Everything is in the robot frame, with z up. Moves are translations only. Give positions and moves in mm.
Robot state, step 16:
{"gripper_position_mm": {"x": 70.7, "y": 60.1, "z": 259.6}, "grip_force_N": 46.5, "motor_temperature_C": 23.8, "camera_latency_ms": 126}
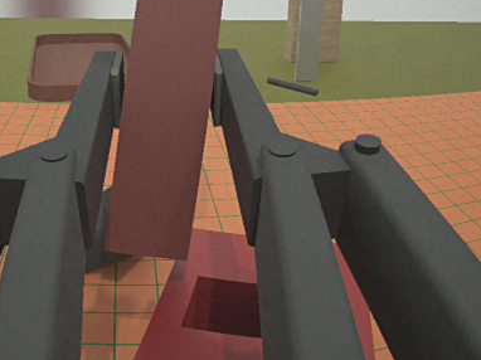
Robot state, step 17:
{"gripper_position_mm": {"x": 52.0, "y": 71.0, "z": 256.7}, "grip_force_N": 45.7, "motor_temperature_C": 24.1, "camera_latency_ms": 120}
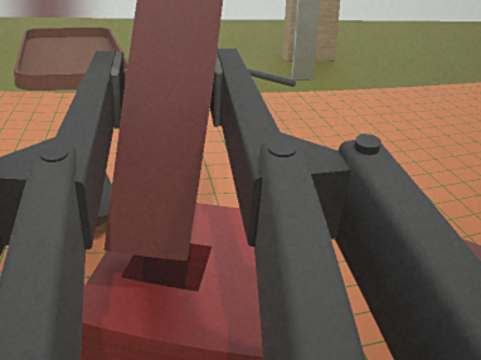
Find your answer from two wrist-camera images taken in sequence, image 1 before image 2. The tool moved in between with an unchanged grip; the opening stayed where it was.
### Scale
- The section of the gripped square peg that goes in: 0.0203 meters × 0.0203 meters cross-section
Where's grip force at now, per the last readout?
45.7 N
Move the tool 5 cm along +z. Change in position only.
{"x": 0.0, "y": 0.0, "z": 50.0}
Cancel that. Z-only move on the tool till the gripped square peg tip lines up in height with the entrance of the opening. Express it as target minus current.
{"x": 0.0, "y": 0.0, "z": -8.2}
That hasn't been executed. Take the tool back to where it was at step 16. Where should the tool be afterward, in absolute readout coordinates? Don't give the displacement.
{"x": 70.7, "y": 60.1, "z": 259.6}
